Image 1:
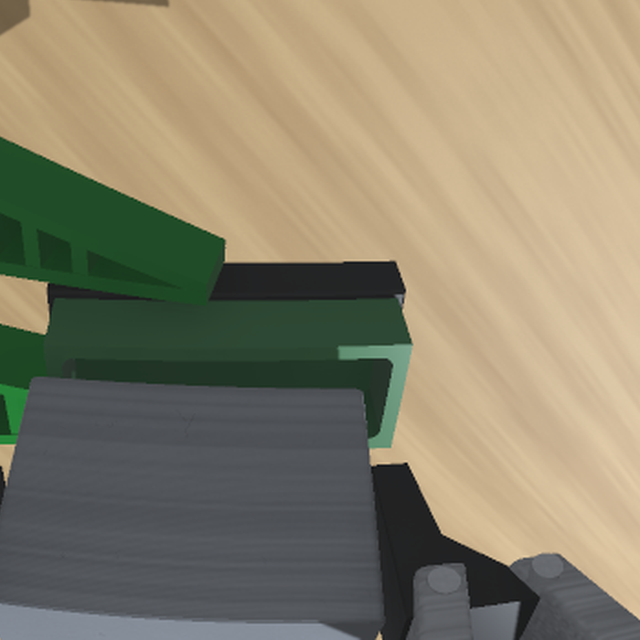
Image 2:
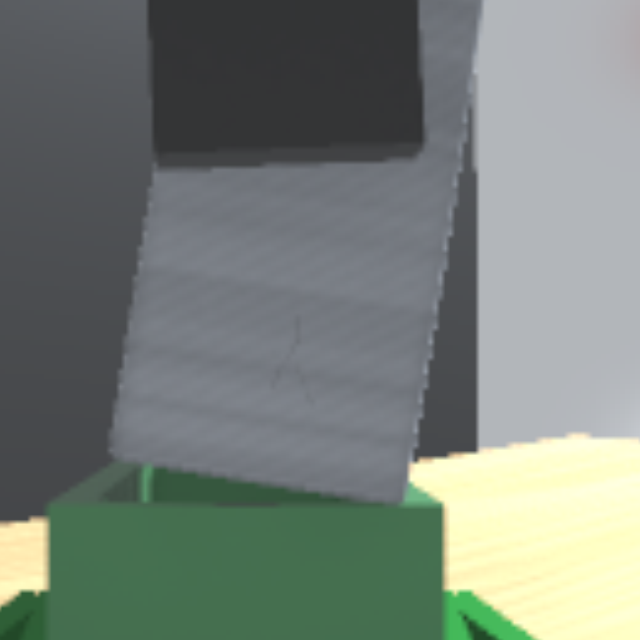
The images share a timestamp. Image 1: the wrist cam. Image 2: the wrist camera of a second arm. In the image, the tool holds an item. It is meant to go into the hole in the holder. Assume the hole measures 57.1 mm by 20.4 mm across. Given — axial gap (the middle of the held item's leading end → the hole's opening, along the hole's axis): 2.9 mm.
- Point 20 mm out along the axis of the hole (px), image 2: (246, 243)
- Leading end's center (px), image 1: (195, 418)
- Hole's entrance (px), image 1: (227, 403)
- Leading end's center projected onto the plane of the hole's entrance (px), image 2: (255, 477)
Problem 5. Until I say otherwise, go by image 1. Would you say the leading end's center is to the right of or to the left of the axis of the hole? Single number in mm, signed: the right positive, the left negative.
-6
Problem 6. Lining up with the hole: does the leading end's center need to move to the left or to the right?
Right
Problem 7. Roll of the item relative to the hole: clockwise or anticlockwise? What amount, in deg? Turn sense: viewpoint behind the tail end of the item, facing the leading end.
0 deg
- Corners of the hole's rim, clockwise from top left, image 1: (61, 358), (394, 357), (378, 438), (71, 439)
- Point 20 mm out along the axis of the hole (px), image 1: (230, 489)
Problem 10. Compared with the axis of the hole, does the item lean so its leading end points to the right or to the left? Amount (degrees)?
Right, 3 deg
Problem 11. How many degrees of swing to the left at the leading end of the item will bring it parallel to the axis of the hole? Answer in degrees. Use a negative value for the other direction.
3
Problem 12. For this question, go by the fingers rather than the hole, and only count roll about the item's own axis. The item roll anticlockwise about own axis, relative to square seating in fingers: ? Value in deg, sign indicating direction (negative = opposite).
0
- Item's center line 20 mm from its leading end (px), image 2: (294, 204)
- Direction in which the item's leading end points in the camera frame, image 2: [-0.16, 0.99, 0.02]
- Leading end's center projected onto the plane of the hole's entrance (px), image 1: (196, 406)
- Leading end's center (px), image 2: (255, 443)
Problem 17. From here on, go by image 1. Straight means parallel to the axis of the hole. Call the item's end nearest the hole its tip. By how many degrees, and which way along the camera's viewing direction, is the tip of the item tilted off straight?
9° toward the camera
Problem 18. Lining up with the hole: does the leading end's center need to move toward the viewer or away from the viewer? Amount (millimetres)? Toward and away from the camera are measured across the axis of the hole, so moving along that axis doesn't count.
Toward, 1 mm
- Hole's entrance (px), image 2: (246, 473)
